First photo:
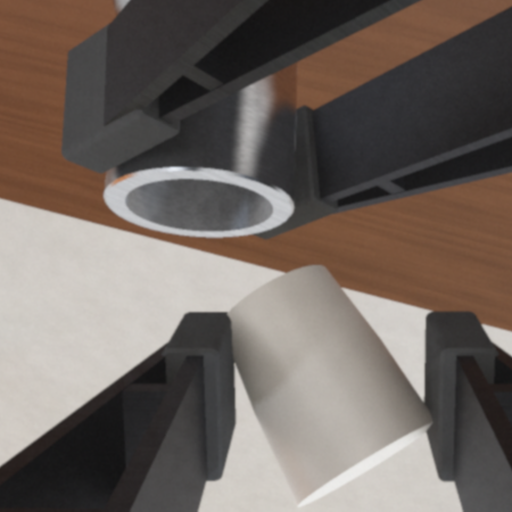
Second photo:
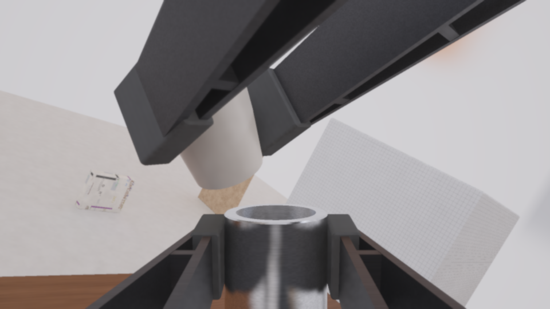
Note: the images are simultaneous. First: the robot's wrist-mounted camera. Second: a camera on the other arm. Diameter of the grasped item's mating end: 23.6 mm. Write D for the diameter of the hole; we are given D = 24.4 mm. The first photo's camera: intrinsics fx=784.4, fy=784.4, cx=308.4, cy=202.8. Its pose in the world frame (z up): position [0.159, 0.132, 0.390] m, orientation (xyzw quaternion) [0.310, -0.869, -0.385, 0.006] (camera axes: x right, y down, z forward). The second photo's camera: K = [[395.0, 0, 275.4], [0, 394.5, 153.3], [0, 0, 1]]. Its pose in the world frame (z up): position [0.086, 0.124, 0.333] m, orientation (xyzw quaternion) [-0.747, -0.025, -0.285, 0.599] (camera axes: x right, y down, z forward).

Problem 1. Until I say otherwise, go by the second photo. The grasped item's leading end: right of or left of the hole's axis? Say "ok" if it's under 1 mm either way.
Left

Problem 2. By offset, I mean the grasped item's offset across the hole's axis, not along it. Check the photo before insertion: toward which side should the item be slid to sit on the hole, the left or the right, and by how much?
The right, 13.8 mm

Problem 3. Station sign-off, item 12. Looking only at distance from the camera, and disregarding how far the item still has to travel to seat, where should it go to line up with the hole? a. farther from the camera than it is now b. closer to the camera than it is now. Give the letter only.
a

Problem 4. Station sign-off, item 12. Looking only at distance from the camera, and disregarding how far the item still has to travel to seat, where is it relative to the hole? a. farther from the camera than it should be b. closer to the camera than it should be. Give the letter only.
b

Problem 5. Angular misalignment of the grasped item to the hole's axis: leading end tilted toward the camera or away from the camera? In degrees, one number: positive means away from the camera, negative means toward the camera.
+26

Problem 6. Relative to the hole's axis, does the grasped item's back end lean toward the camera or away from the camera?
Toward

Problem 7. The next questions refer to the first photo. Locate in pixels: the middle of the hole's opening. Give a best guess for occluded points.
(199, 207)

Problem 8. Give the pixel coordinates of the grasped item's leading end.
(275, 299)

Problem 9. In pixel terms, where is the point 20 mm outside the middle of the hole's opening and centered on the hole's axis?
(191, 326)

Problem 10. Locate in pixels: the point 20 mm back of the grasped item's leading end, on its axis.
(334, 404)

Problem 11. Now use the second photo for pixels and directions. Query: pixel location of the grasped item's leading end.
(229, 168)

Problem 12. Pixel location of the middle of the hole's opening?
(275, 211)

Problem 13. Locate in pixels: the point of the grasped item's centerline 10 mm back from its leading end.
(217, 139)

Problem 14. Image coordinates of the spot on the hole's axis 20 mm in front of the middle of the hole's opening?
(275, 146)

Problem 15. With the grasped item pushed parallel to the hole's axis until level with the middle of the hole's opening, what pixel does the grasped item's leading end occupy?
(229, 215)

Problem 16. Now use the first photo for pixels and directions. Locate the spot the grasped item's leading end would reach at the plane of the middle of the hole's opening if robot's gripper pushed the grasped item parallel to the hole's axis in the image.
(277, 223)
